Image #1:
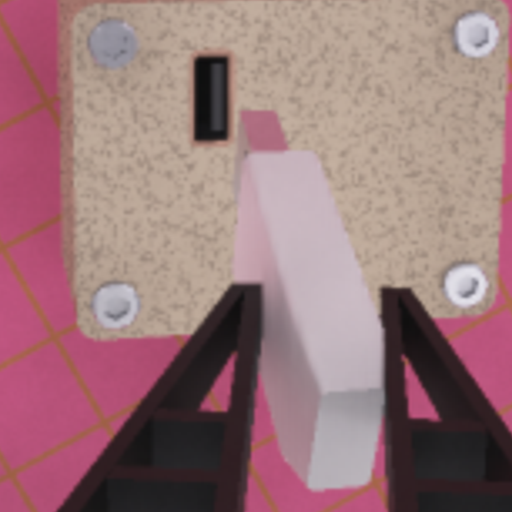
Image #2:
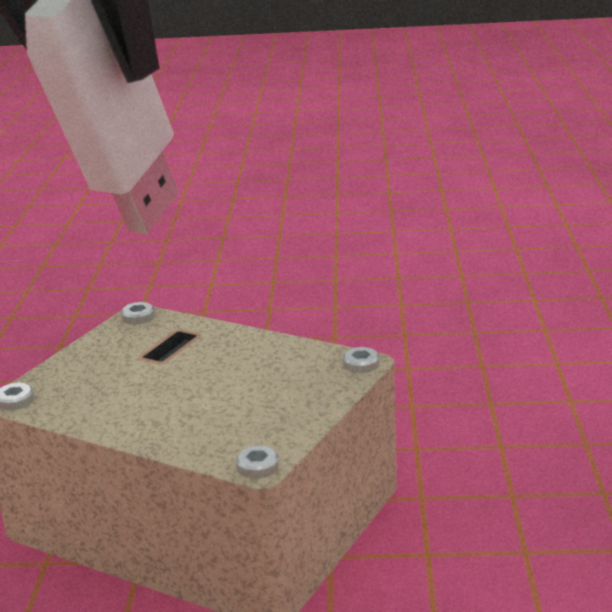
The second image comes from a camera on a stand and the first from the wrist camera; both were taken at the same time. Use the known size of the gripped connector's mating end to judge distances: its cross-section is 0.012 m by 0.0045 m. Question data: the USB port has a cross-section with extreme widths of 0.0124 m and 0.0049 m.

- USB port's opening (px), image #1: [211, 98]
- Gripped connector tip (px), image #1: [253, 149]
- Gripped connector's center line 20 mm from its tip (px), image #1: [287, 257]
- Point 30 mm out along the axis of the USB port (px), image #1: [255, 152]
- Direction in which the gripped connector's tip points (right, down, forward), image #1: [-0.17, -0.55, 0.82]
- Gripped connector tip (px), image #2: [154, 212]
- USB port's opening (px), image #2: [170, 346]
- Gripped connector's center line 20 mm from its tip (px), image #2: [118, 126]
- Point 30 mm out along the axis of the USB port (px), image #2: [153, 203]
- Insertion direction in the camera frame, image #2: [0.05, 0.90, 0.43]
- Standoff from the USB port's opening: 28.4 mm
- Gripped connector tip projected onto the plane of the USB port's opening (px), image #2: [170, 346]
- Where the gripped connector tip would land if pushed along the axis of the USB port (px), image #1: [212, 99]
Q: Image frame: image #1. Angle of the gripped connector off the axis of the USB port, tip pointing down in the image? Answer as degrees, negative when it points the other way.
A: -21.5
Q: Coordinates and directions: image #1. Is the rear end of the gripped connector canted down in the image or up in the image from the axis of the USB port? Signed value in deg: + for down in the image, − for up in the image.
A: 21.5
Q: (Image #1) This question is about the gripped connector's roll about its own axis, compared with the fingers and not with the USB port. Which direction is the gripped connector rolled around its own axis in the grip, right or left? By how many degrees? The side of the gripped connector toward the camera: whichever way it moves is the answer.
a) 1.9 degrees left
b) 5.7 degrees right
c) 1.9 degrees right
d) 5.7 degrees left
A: b
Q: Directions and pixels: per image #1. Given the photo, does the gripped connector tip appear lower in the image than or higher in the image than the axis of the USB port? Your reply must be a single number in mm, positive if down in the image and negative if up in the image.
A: 0.1
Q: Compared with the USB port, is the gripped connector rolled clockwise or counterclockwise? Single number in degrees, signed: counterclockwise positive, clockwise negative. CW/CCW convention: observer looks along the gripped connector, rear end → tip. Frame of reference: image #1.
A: 0.0
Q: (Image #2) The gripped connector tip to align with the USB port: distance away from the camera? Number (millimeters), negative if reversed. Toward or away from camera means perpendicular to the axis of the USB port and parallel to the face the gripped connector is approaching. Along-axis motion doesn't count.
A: 0.1
